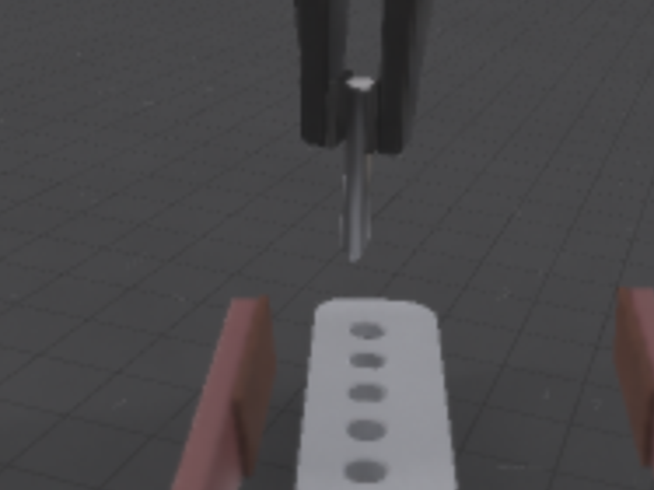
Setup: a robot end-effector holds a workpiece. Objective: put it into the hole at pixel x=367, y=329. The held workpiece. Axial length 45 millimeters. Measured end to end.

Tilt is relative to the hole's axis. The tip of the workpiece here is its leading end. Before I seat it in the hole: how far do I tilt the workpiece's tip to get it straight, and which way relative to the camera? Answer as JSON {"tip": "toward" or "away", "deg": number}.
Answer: {"tip": "toward", "deg": 6}
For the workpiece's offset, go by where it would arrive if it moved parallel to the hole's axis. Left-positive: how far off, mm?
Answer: 5 mm
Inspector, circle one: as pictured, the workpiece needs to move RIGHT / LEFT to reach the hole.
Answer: Right
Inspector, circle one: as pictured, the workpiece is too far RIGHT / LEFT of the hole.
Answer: Left
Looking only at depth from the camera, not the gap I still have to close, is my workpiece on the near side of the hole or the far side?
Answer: It's on the near side.
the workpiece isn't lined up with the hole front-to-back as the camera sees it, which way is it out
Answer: forward, toward the camera
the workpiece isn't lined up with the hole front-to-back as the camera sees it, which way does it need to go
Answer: back, away from the camera
